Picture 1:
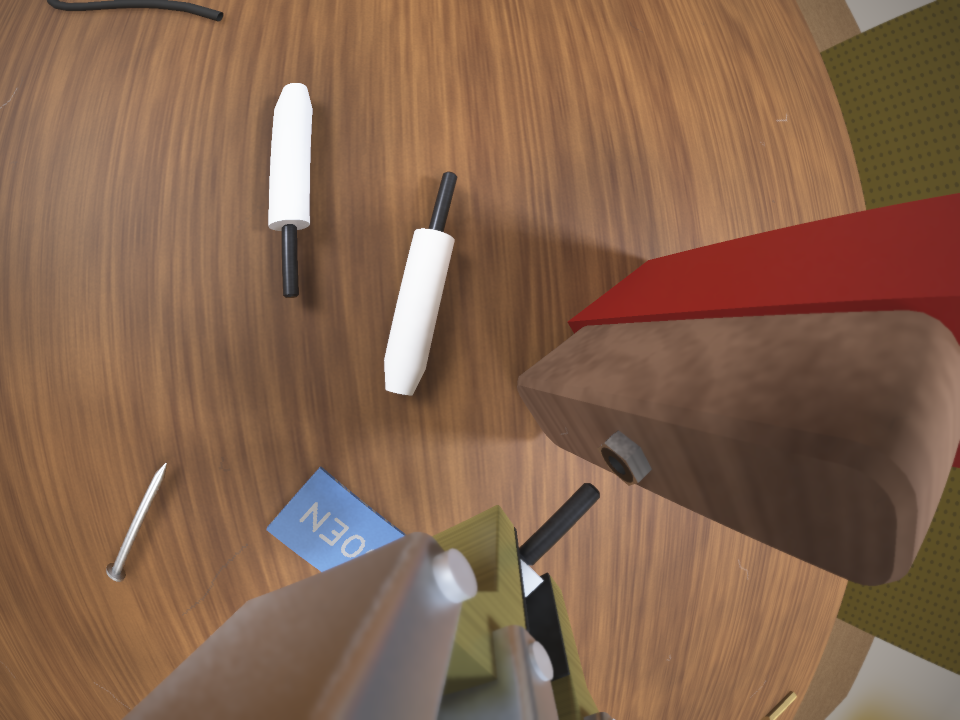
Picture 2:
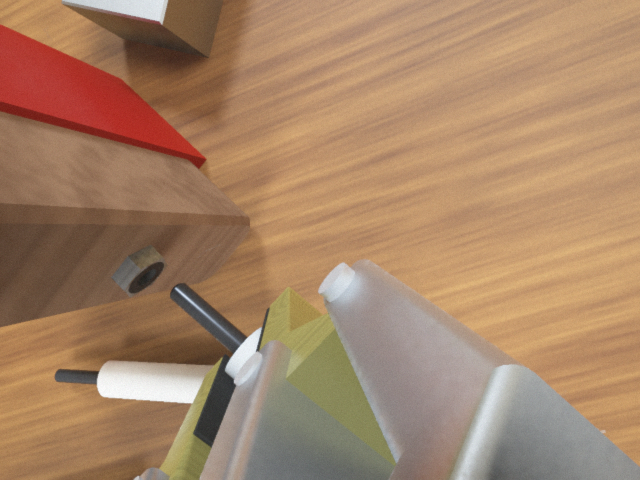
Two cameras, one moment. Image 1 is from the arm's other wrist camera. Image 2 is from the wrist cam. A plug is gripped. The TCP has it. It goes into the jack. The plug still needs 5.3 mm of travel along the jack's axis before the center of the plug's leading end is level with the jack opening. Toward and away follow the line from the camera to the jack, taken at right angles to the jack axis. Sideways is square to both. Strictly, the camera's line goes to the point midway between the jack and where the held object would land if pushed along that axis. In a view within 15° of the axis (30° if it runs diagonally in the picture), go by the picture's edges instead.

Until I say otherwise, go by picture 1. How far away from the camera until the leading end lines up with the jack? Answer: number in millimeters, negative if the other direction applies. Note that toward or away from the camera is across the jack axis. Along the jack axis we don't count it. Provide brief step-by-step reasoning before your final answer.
Picture 1: leading end at [594, 488], jack at [617, 465]
Picture 2: leading end at [175, 288], jack at [146, 277]
Let g be the gap along the axis, d the offset away from picture 1's camera, and s the offset downward in picture 1
s ≈ 0.3 mm
In picture 1 it looks 5.8 mm out along the axis: 0.95 g + 0.3 d = 5.8
In picture 2 it looks 2.4 mm across the axis (right is positive): 0.88 d + 0.47 s = 2.4
Solving: g = 5.3 mm, d = 2.6 mm
=> -2.6
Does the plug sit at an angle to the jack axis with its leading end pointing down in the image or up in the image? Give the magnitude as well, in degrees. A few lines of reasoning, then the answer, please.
Leading end at [594, 488]
10 mm back along its center line: [555, 528]
If it were straight, that would be at [551, 524]
The difference has a component of 5.4 px down in the image
At about 5.57 px/mm, that's 5.4 / 5.57 = 1.0 mm
Its tail end leans asin(1.0 / 10) = 6° that way, so its leading end points up in the image
=> 6 degrees up
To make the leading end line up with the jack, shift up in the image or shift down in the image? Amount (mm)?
0.3 mm up
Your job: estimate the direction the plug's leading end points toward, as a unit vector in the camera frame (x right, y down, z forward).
[0.73, -0.65, 0.22]
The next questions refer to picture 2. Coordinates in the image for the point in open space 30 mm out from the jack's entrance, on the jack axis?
[257, 391]
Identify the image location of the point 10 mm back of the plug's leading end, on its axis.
[213, 322]
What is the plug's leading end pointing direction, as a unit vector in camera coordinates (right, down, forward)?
[-0.77, -0.60, 0.22]
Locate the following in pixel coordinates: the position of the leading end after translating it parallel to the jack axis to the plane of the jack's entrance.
[157, 270]
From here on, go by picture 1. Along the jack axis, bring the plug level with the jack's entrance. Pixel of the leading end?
[615, 469]
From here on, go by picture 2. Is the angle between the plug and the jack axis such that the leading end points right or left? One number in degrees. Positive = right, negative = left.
-4
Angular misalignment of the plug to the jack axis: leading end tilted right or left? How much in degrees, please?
4 degrees left
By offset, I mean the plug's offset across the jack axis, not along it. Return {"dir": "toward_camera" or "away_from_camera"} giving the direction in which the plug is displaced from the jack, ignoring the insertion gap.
{"dir": "away_from_camera"}
